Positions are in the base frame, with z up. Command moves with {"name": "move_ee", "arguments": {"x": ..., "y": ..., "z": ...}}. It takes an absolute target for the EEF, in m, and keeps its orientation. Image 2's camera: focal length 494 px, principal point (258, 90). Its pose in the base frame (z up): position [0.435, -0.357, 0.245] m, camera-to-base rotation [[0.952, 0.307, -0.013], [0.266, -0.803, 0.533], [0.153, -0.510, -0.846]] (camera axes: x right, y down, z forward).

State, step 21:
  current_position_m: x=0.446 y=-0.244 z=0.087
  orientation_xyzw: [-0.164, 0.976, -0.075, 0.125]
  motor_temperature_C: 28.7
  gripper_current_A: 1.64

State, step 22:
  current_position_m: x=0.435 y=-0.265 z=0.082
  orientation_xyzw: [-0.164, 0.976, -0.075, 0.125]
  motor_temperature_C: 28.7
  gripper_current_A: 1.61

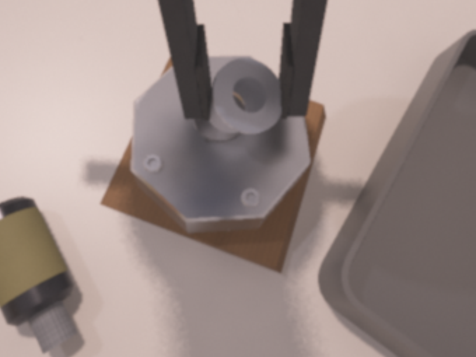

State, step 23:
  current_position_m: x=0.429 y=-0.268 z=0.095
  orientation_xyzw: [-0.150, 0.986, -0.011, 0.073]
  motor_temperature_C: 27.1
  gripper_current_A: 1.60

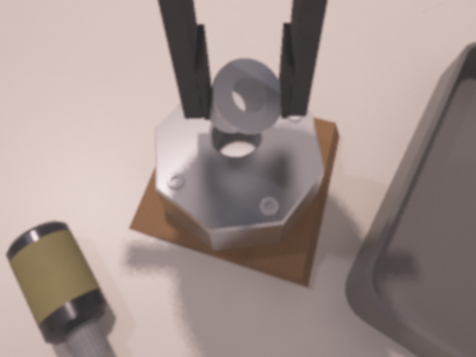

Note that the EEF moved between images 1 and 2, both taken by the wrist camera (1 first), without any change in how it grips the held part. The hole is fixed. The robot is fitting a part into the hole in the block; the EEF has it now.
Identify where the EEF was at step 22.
x=0.435 y=-0.265 z=0.082

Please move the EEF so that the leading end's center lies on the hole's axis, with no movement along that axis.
{"name": "move_ee", "arguments": {"x": 0.430, "y": -0.266, "z": 0.095}}
